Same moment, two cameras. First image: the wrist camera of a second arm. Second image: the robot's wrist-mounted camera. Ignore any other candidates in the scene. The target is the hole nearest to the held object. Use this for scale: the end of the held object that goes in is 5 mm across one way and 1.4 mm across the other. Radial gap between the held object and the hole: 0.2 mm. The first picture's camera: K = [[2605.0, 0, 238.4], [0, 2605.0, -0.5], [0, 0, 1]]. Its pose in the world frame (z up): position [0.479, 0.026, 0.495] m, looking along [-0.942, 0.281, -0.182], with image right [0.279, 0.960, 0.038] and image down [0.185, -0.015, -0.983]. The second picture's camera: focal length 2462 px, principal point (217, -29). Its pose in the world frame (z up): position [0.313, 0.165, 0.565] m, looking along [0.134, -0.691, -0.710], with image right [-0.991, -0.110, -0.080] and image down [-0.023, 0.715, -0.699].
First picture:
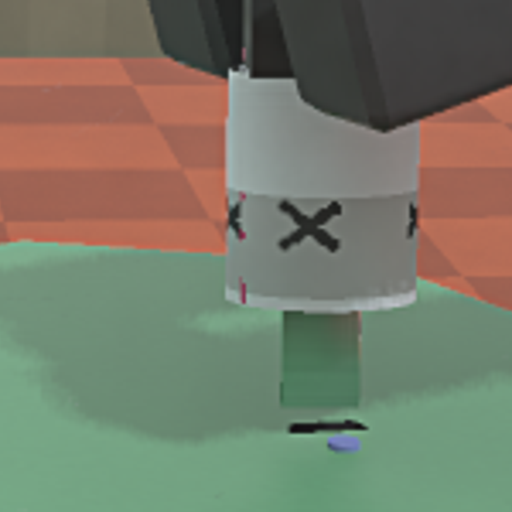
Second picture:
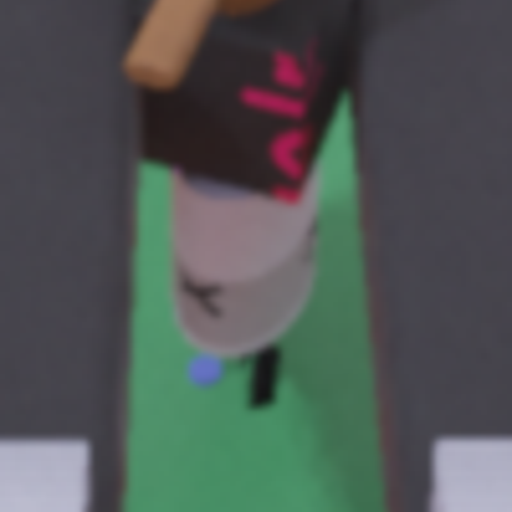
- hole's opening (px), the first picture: (325, 426)
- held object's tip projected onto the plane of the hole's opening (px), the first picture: (318, 434)

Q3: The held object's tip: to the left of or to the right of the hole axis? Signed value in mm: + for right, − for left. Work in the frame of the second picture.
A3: -1

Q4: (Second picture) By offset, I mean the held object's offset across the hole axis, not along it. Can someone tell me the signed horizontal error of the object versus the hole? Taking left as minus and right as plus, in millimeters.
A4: -1 mm
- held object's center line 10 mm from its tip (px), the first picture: (321, 247)

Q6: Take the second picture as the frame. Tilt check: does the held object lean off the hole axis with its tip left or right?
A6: left

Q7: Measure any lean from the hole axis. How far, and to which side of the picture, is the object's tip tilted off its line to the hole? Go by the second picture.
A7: 5° to the left
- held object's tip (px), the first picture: (319, 405)

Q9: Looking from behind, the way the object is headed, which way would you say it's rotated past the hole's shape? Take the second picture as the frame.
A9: Clockwise.

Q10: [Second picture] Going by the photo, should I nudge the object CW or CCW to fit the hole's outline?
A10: Nudge it 14° CCW.
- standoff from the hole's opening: 2 mm
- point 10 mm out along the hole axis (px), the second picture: (253, 276)
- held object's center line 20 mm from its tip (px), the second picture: (246, 133)

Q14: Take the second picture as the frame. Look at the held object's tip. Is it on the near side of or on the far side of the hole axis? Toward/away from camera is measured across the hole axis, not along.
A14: far side

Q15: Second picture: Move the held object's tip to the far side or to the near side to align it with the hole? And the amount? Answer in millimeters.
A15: 1 mm to the near side
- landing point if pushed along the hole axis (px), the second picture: (245, 362)
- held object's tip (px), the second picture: (243, 343)
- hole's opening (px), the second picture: (264, 375)
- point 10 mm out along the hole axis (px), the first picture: (332, 274)

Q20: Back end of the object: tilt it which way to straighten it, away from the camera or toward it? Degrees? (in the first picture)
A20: Toward the camera, 4°

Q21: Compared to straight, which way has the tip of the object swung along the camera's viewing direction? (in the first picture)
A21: Toward the camera
